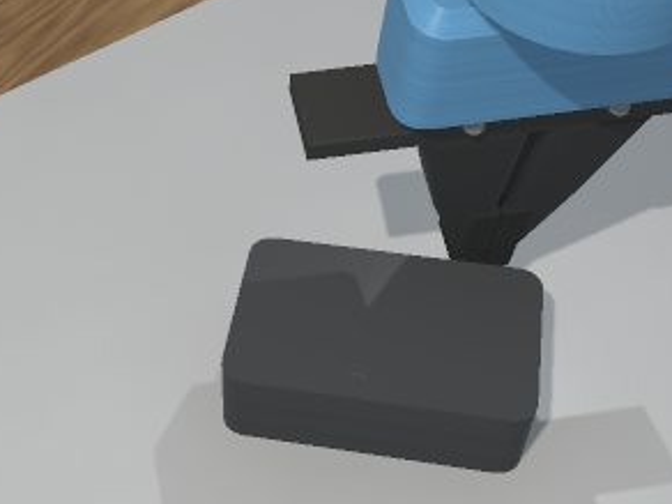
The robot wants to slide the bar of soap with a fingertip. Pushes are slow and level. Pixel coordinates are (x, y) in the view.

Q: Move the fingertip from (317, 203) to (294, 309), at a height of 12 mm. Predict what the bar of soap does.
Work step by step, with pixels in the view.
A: In the view, it goes mostly down.
The center of mass is at (381, 351).
The push's line passes left of the center of mass.
Pushing down, left of the center of mass, turns it counterclockwise.
Answer: It slides, and turns counterclockwise by about 25° (seen from above).
